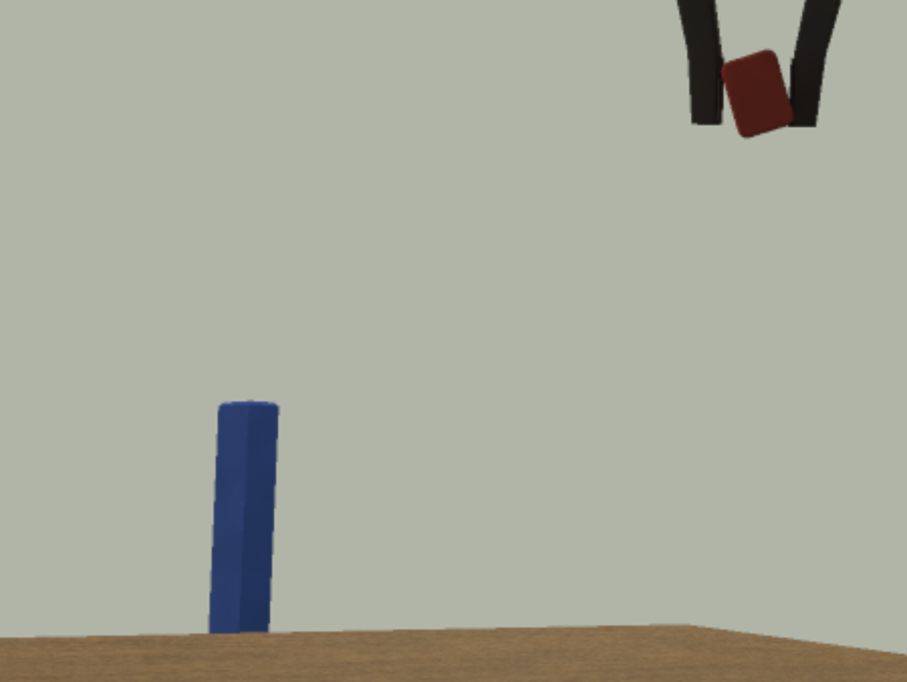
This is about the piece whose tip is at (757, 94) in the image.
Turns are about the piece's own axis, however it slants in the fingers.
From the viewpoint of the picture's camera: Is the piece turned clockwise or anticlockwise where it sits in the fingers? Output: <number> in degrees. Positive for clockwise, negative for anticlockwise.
-18
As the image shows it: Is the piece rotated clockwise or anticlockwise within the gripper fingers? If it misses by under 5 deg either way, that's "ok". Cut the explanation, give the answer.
Anticlockwise
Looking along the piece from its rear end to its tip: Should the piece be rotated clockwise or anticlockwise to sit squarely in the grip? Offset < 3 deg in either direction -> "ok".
Anticlockwise
